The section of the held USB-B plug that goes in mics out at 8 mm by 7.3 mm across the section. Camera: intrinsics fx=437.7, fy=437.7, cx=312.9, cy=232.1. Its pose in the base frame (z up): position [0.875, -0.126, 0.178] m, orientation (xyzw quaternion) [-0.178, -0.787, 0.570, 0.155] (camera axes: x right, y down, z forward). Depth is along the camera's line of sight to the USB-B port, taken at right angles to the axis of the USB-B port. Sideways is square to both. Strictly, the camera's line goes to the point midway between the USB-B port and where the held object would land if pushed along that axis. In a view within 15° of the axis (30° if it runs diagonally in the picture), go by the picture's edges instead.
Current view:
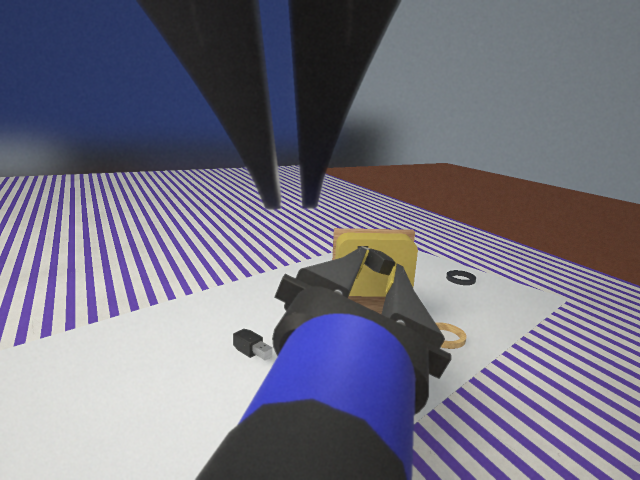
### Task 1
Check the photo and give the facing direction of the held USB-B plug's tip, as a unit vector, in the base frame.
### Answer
[-0.05, -1.00, 0.03]

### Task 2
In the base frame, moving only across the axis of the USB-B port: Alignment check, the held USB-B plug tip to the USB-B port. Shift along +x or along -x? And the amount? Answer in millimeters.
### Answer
0 mm

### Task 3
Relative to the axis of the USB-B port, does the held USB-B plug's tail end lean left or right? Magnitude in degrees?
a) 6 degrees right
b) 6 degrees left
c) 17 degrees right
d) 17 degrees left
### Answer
c

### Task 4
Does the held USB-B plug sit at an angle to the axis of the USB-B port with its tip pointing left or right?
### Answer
Left

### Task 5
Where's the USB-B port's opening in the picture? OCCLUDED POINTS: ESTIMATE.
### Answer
(362, 250)

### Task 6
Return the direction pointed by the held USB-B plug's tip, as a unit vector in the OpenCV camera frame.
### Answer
[-0.41, -0.32, 0.85]

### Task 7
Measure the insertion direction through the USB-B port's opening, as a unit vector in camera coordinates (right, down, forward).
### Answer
[-0.06, -0.30, 0.95]

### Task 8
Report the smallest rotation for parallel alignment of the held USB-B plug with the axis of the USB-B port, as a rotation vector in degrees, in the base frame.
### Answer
[1, -1, -21]

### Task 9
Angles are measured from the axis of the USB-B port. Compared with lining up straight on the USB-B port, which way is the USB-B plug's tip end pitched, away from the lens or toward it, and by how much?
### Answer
Toward the lens, 12°

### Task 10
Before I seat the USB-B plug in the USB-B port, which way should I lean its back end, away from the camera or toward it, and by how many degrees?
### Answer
Toward the camera, by 12 degrees.

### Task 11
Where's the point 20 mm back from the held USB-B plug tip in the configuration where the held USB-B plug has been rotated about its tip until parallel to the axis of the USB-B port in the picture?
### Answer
(369, 261)

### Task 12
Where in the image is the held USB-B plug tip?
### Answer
(364, 251)

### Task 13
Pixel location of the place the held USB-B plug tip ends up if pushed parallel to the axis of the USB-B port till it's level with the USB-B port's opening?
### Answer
(362, 248)

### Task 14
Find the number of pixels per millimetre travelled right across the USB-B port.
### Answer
1.3

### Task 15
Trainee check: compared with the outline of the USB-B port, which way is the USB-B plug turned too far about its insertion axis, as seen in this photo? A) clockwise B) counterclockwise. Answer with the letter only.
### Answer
A

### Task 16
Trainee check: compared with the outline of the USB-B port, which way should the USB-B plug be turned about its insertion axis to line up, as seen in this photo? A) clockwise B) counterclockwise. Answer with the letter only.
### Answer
B

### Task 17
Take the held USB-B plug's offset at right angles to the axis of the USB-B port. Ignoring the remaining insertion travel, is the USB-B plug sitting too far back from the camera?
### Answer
No.

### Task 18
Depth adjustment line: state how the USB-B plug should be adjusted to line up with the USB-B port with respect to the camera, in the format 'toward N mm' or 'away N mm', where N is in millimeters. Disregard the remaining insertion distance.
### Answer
away 2 mm

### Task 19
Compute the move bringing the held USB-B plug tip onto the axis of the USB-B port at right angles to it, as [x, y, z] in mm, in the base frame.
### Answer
[-0.1, 0.0, -1.7]
